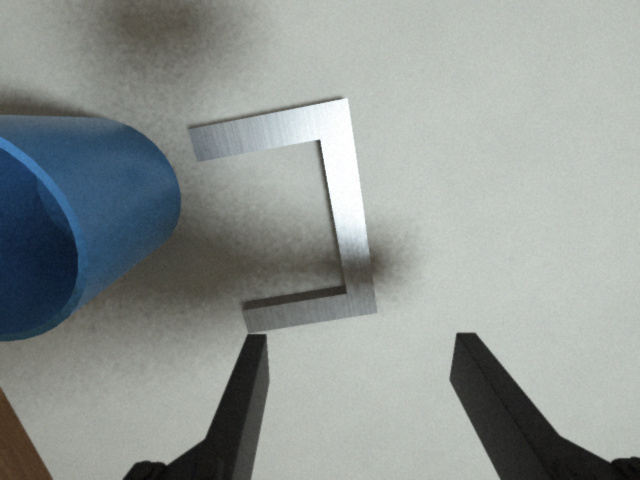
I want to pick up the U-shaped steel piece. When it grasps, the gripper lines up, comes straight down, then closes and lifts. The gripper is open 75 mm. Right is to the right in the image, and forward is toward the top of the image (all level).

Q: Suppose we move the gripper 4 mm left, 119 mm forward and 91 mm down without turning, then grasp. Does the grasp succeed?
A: No.

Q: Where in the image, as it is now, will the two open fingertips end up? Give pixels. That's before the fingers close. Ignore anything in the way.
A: (274, 66) and (411, 66)

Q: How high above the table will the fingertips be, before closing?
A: 2 mm

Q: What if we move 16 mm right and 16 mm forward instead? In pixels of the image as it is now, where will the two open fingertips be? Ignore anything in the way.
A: (306, 324) and (497, 323)

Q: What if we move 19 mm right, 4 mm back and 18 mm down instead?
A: (315, 339) and (477, 338)

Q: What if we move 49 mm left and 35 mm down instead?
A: (180, 312) and (329, 311)

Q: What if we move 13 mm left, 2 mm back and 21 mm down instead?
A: (247, 333) and (408, 332)
